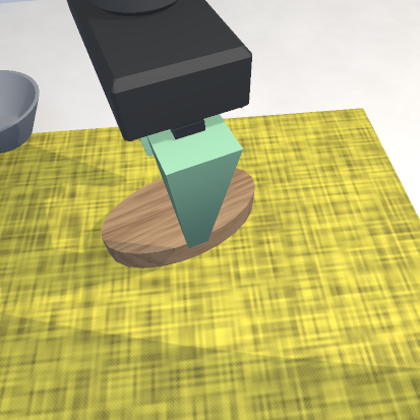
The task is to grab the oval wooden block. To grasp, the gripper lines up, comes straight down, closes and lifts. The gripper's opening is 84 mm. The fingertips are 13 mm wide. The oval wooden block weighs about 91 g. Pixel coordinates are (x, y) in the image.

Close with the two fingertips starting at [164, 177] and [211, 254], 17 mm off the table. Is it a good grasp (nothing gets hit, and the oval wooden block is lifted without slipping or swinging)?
Yes
